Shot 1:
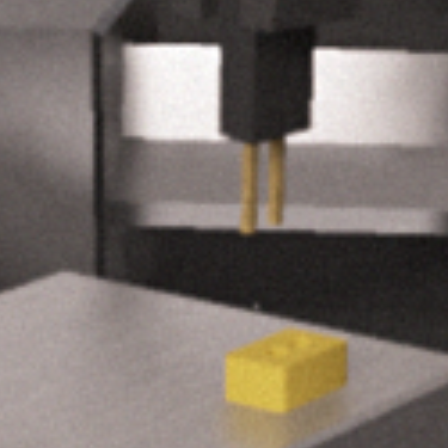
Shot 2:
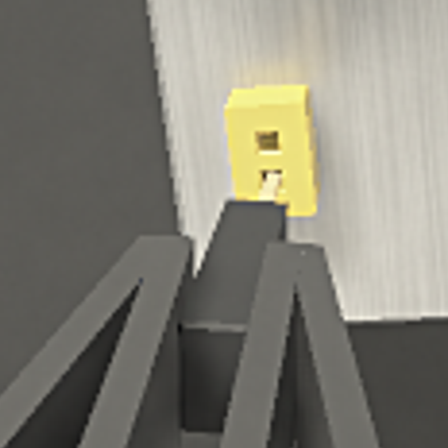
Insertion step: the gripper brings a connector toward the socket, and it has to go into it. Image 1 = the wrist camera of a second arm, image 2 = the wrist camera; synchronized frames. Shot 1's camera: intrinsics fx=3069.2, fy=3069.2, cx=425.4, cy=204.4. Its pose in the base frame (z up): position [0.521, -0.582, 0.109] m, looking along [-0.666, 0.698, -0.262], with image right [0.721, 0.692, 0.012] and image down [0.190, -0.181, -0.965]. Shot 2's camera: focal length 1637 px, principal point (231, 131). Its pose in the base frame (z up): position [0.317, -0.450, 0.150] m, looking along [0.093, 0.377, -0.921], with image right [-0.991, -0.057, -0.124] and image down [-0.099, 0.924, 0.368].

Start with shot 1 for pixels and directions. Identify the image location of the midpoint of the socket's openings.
(286, 347)

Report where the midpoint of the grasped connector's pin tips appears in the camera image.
(262, 227)

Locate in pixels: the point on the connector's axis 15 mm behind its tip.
(266, 67)

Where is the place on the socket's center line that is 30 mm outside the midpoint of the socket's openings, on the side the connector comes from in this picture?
(286, 27)

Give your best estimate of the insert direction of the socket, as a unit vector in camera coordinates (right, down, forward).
[-0.01, 0.96, 0.26]

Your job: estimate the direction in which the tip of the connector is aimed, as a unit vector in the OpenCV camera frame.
[-0.04, 0.96, 0.28]

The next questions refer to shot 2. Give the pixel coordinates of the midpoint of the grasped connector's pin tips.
(274, 199)

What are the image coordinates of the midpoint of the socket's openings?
(270, 161)

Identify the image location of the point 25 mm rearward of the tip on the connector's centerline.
(220, 359)

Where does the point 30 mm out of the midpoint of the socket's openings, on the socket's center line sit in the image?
(225, 332)

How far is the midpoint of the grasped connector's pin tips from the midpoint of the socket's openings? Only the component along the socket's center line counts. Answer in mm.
12 mm

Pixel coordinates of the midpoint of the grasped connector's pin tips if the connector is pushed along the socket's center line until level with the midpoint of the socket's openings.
(287, 144)

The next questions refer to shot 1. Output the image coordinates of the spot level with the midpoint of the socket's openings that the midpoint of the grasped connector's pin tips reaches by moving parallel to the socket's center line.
(262, 348)

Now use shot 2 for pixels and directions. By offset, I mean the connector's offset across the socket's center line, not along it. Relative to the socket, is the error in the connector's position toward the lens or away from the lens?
Toward the lens

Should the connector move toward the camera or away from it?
away

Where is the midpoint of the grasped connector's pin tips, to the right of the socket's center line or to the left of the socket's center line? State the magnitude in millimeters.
Right, 1 mm

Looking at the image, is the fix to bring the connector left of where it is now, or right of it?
The fix is to bring it left.

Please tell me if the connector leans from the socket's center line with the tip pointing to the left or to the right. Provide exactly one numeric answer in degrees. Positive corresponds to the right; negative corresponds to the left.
2.0

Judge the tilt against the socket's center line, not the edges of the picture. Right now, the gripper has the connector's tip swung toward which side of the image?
Right

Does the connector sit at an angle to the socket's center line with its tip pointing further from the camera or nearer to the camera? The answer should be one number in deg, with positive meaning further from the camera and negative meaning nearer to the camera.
-0.8

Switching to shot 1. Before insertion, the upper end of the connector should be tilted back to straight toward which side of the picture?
Left

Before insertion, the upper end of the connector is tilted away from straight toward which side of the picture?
Right
